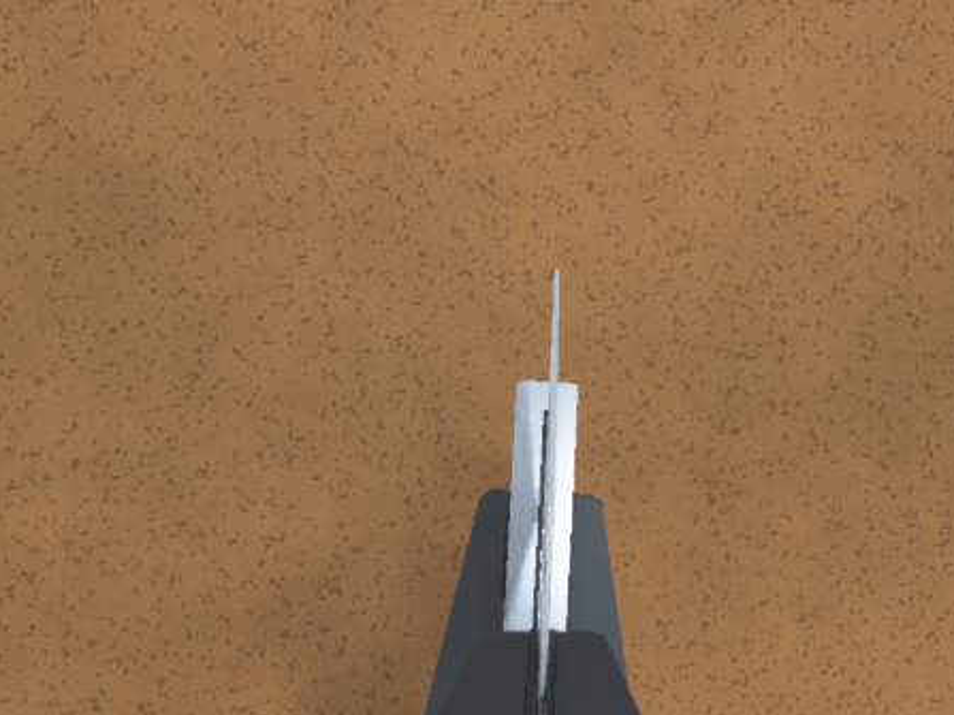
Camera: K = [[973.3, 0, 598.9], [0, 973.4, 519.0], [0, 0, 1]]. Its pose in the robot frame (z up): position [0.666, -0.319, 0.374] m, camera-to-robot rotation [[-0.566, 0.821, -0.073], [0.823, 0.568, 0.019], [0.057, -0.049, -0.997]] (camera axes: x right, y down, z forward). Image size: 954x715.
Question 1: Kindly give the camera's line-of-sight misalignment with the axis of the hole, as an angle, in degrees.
2.3
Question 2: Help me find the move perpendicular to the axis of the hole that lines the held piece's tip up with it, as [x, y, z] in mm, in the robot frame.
[21.6, 12.4, 0.0]
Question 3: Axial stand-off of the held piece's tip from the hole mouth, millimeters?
Can't tell exactly from nearly end-on: probably 23 to 46 mm. A side view would settle it.
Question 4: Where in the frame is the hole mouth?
(539, 527)
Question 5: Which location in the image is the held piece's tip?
(550, 400)
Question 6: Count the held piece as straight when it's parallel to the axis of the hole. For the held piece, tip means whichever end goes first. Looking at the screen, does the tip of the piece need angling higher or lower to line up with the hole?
Lower
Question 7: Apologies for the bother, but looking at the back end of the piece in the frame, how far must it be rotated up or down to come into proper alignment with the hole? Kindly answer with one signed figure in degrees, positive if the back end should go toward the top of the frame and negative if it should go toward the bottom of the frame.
+34.9°
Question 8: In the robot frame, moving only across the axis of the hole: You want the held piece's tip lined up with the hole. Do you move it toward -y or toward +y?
+y
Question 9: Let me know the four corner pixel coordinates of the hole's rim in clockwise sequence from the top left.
(543, 414), (548, 414), (536, 643), (531, 642)
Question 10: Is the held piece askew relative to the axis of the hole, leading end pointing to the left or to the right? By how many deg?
1.5 degrees right
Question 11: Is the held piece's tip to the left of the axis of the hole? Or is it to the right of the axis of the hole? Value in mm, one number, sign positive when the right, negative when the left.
+2.0
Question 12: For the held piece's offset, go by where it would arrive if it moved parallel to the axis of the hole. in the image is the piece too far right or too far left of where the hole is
too far right
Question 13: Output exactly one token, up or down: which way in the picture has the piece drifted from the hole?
up
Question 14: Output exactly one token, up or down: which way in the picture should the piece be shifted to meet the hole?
down
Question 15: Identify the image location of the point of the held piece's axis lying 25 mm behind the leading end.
(549, 459)
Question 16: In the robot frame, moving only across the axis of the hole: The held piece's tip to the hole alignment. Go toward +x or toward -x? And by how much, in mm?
21.6 mm +x
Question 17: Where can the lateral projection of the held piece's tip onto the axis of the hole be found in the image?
(540, 522)
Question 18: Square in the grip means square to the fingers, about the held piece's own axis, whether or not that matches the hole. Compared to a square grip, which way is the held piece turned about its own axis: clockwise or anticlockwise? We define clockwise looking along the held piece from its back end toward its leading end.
Clockwise
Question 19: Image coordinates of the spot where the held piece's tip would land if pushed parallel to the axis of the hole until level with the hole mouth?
(548, 419)
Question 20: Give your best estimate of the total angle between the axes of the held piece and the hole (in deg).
35.0
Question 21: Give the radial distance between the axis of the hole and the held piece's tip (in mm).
24.9
